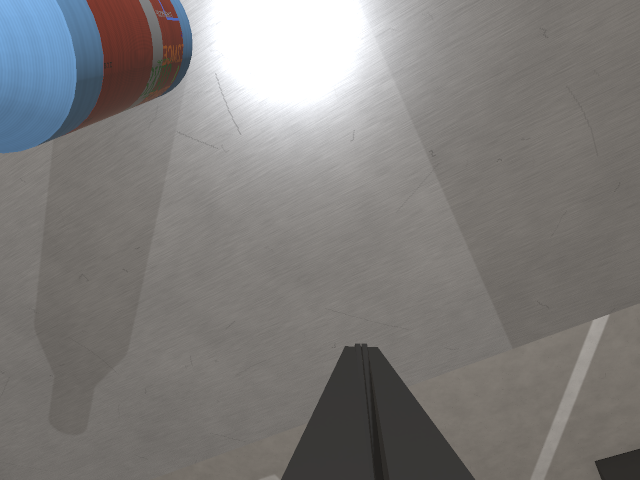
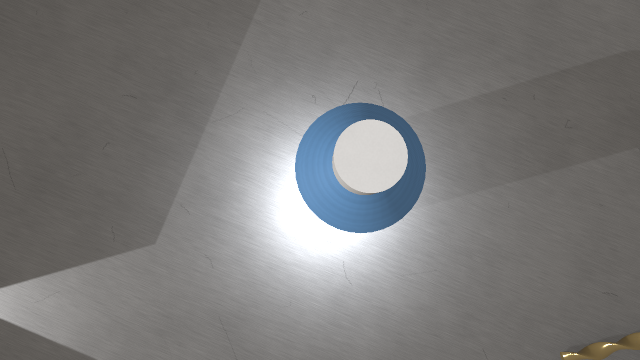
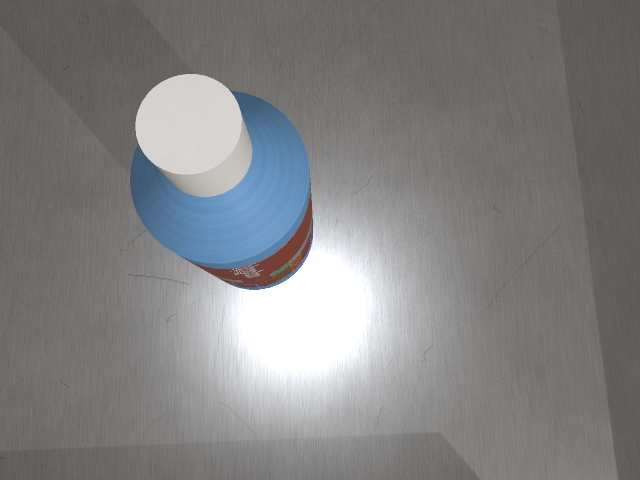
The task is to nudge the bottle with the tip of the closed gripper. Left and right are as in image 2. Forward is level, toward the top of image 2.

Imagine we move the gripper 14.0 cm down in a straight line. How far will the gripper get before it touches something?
All the way
